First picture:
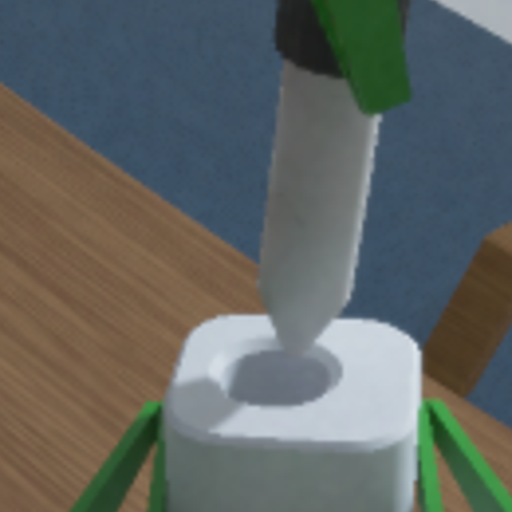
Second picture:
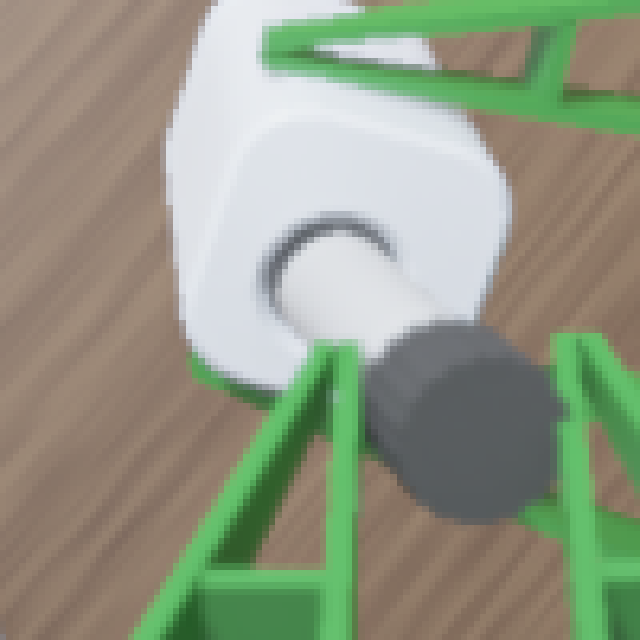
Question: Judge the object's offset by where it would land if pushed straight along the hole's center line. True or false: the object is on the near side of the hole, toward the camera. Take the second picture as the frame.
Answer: True
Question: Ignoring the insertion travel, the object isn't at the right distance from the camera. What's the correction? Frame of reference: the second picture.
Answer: Move it farther from the camera.
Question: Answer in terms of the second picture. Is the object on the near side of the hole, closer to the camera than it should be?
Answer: Yes
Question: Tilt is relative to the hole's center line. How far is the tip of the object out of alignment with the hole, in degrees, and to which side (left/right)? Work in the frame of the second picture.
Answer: 10 degrees, left
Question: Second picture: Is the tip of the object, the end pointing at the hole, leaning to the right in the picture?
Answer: No
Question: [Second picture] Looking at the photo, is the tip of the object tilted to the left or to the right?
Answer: To the left.
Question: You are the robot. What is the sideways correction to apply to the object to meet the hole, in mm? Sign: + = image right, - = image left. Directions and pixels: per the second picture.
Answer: +1.4 mm
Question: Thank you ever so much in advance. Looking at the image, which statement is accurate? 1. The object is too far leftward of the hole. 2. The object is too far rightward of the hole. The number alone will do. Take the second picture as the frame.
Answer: 1
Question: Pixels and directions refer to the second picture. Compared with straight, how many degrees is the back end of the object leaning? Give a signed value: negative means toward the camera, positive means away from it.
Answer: -2°
